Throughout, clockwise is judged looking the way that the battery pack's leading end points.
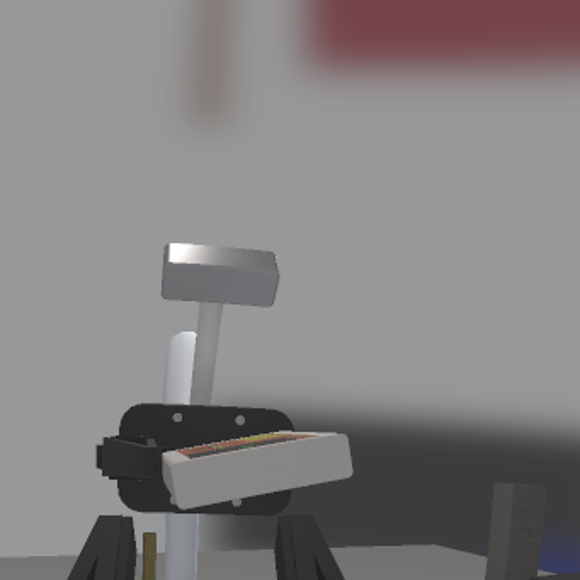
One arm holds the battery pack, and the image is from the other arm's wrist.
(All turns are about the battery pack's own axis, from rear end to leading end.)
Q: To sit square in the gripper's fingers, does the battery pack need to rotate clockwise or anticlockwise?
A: anticlockwise
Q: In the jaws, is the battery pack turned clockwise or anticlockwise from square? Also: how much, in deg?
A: 13 degrees clockwise
